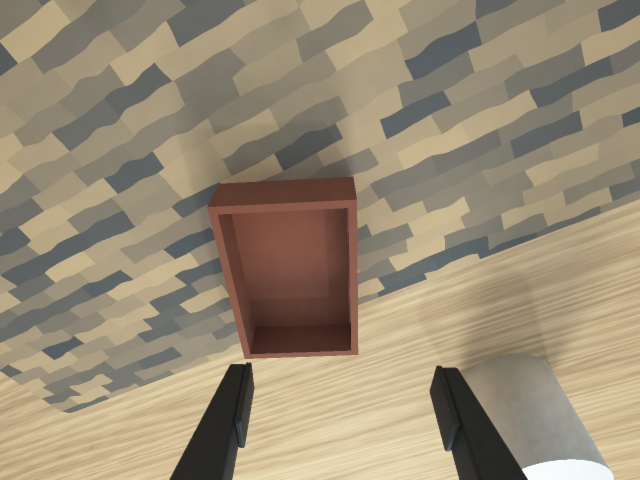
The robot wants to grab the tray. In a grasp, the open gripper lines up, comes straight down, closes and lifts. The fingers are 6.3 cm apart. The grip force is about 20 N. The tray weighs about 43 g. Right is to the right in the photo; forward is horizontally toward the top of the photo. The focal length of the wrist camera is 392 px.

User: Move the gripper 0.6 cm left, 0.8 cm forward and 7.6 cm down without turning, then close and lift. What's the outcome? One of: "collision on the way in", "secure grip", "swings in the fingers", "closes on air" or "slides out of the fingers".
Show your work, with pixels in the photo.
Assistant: Open fingertips: [261, 237] and [386, 240]
Their height above the table: 1.4 cm
Way in: clear.
The fingers overlap it by 1.0 cm from their tips.
Width at the pads: 0.5 cm
Once gripped, the pads press on it head-on.
Weight: about 43 g
Center of mass: [294, 271], 3.9 cm horizontally from the middle of where it's gripped
The pads can hold that.
Answer: secure grip
